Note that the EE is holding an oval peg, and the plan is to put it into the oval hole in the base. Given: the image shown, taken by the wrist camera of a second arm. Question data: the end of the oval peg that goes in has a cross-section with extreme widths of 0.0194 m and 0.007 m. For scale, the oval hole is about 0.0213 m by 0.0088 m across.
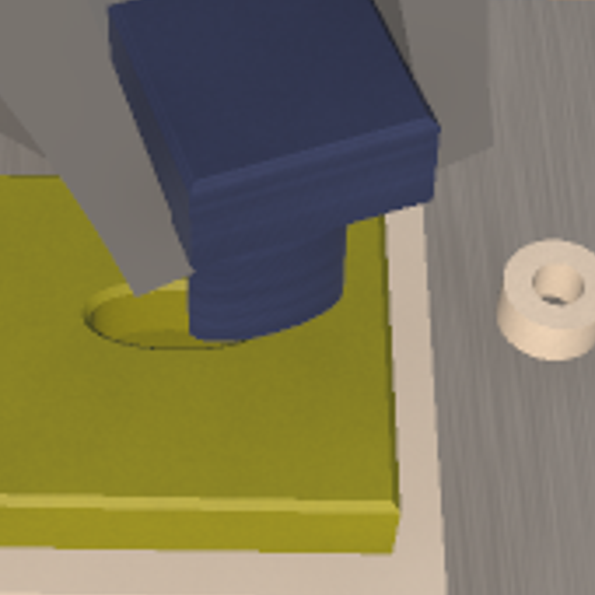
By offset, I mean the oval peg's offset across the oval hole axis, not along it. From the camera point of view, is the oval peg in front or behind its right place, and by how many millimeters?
In front, 5 mm

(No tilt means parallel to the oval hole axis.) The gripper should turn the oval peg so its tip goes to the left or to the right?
So the tip goes to the left.

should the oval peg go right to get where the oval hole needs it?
no

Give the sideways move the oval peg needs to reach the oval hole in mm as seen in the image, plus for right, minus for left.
-11 mm

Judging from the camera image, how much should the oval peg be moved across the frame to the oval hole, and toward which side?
11 mm toward the left

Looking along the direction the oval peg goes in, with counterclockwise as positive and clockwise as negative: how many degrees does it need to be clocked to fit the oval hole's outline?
-18.8°
